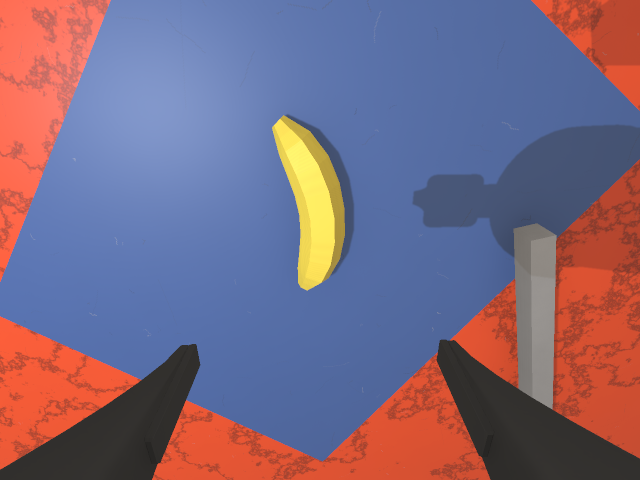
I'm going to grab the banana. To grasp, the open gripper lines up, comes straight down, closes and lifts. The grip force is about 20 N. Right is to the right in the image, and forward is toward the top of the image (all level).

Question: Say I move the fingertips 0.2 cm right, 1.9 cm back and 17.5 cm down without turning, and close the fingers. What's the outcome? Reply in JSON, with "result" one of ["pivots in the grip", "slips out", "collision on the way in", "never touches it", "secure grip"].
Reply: {"result": "secure grip"}

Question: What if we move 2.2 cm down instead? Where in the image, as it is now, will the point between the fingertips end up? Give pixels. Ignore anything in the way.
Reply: (317, 309)

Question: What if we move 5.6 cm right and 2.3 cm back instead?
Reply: (490, 405)
